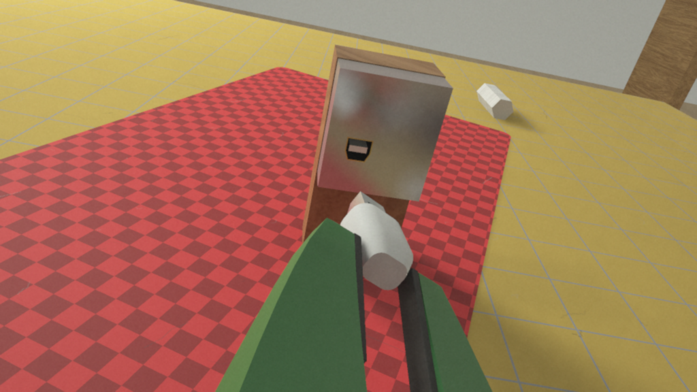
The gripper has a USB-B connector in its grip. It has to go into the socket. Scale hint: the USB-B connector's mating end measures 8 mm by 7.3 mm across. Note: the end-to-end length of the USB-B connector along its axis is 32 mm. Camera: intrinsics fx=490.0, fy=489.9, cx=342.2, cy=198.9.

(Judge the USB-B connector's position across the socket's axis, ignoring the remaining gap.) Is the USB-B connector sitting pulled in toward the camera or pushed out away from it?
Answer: Pulled in toward the camera, 1.9 mm.
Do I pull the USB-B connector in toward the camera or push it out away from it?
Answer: Push it out away from the camera, 1.9 mm.
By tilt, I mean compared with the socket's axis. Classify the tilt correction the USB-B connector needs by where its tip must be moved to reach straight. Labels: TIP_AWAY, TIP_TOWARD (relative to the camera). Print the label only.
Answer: TIP_TOWARD
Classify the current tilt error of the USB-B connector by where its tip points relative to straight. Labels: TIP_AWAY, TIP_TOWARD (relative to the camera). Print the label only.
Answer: TIP_AWAY
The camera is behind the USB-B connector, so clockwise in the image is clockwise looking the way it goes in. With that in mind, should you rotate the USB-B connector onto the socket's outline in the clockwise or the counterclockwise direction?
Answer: Rotate it in the counterclockwise direction.
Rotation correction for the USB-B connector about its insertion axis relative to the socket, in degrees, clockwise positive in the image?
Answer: -27.5
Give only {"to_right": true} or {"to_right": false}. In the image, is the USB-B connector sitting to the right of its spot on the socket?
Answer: {"to_right": false}
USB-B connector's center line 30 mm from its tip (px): [382, 266]
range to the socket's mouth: 17.4 cm
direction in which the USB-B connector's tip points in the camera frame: [-0.10, -0.40, 0.91]
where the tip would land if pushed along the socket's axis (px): [352, 146]
